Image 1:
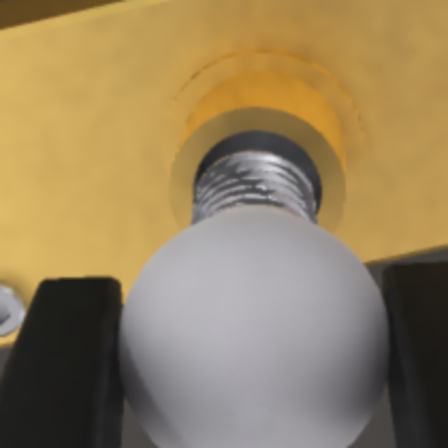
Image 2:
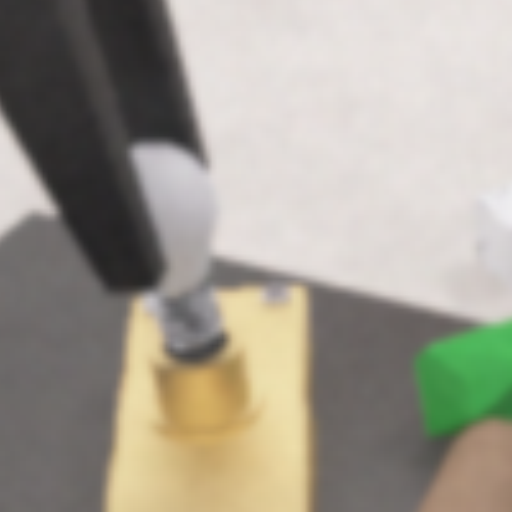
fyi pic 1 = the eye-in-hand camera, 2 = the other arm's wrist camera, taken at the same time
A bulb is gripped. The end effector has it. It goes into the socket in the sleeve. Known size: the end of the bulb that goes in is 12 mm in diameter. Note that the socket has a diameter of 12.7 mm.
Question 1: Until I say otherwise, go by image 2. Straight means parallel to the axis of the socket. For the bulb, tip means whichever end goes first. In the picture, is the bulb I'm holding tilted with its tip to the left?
No
